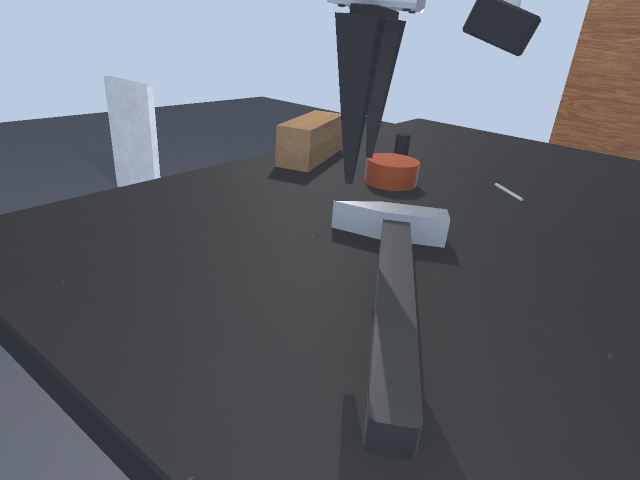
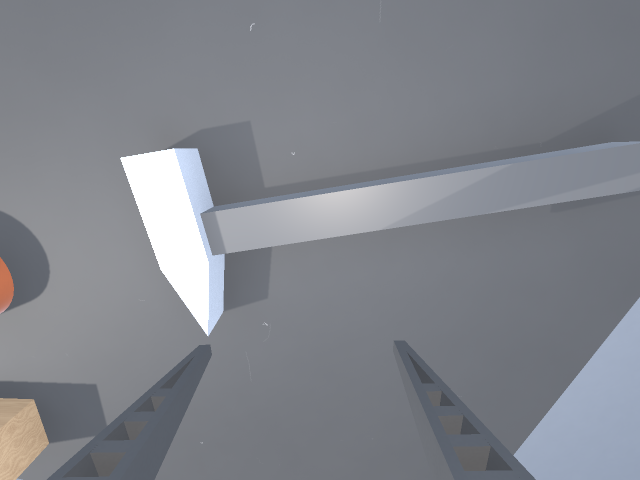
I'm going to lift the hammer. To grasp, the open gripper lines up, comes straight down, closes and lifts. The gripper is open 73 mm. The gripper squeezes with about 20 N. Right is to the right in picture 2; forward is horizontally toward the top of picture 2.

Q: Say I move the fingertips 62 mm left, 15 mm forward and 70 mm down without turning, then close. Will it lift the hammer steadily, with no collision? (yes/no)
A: yes

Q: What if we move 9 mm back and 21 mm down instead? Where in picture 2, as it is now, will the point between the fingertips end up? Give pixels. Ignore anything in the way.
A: (305, 334)

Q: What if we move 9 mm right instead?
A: (324, 347)
